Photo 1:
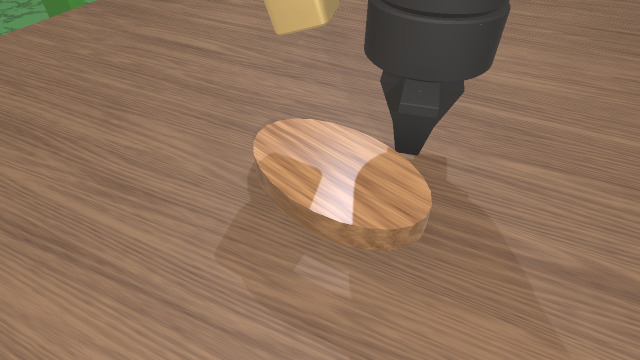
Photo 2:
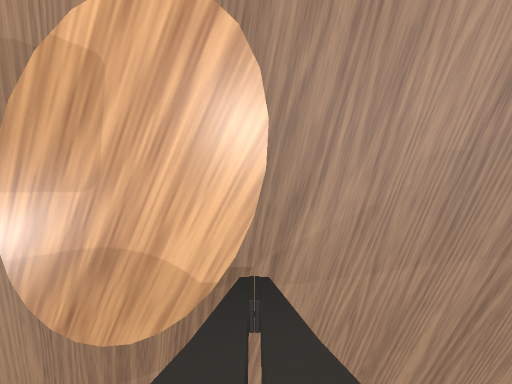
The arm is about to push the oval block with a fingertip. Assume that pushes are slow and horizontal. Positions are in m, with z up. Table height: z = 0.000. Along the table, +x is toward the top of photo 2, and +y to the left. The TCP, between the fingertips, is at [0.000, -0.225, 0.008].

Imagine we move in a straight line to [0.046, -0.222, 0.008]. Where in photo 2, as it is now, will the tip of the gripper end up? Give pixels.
[244, 188]

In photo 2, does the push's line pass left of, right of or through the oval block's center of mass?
Right of it

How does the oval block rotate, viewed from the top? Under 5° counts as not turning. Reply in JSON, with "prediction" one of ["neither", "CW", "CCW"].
{"prediction": "CCW"}
